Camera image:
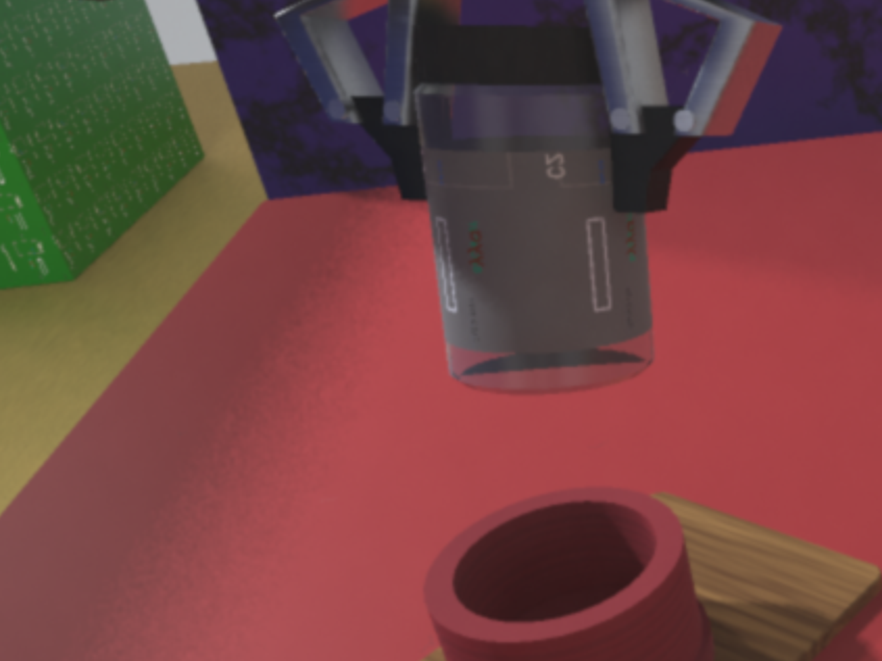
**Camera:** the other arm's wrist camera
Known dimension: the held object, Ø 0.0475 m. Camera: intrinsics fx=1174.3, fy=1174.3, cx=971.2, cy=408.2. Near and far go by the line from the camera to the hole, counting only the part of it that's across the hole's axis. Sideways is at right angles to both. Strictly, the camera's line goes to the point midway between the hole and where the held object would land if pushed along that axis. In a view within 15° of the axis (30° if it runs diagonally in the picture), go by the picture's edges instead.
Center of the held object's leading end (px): (555, 369)
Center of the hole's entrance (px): (556, 557)
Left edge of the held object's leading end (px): (459, 378)
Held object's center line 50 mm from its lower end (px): (535, 162)
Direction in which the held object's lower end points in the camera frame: [-0.01, 0.96, 0.29]
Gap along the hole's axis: 45.9 mm
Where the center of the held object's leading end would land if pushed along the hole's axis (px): (593, 522)
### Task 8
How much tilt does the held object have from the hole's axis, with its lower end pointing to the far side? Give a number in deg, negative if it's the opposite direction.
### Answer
-11
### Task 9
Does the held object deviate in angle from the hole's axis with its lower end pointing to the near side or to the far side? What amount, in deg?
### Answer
Near side, 11°
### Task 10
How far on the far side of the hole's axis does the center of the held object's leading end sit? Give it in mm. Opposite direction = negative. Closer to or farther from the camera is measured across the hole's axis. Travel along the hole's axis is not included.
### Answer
+11.3
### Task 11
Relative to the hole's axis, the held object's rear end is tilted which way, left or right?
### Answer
Right
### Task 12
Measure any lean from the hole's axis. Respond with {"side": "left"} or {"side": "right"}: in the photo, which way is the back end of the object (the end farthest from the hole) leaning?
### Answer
{"side": "right"}
